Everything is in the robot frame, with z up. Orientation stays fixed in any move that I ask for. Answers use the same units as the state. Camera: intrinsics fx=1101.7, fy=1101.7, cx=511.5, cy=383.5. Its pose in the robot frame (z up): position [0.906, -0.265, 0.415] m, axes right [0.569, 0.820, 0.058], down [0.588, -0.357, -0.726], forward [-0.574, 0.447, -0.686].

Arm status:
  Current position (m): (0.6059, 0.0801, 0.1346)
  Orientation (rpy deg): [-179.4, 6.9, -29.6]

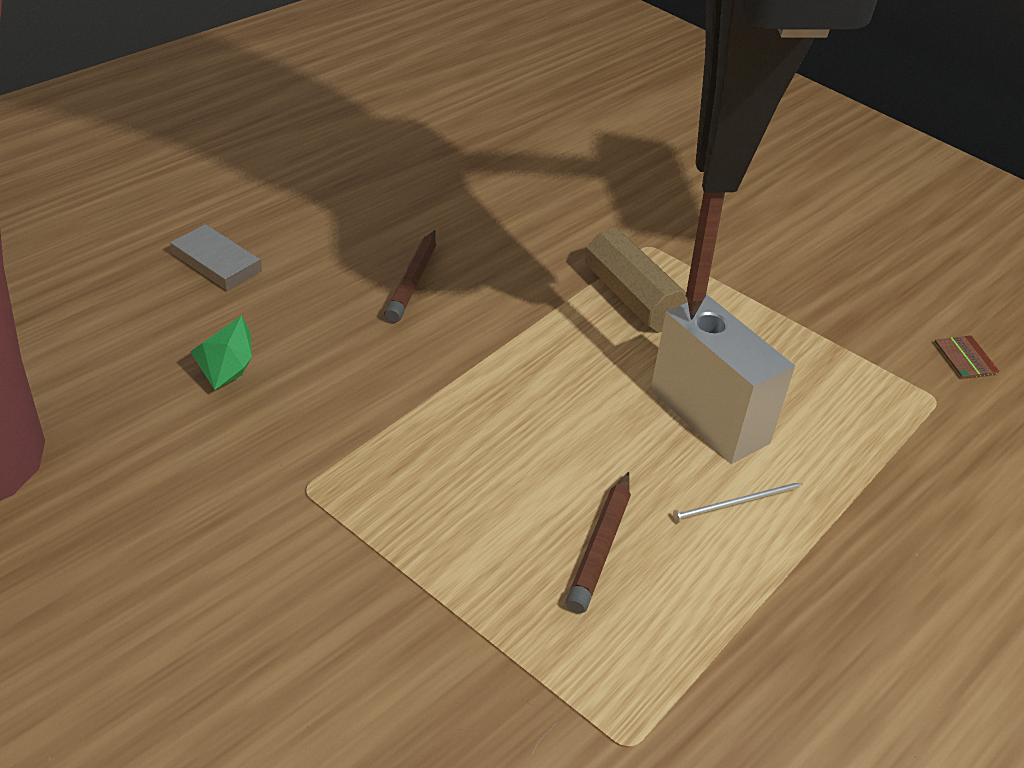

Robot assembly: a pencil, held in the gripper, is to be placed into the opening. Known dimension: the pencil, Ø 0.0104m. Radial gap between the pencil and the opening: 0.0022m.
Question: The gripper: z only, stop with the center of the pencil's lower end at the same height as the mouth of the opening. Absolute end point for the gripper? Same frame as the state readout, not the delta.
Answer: (0.6059, 0.0801, 0.1323)
